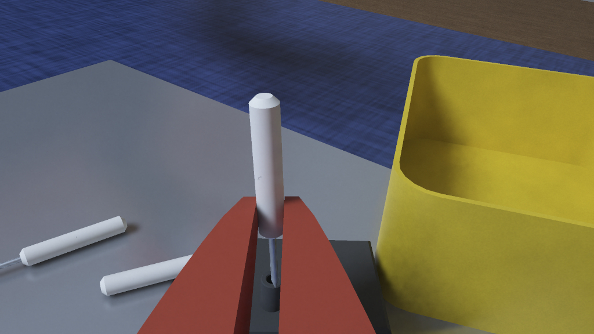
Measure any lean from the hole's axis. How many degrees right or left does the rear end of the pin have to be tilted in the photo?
4° right.
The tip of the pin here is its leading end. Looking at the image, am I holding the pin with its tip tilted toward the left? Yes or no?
No
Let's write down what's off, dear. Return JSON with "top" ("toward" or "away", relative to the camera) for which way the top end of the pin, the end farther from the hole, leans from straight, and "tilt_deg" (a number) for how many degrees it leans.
{"top": "away", "tilt_deg": 3}
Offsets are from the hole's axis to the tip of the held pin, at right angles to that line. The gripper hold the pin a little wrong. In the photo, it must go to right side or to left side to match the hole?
Left side
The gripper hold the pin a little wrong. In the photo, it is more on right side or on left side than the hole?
Right side
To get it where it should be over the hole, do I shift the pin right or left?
left
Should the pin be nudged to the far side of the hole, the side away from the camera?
Yes
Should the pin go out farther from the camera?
Yes
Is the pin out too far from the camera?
No
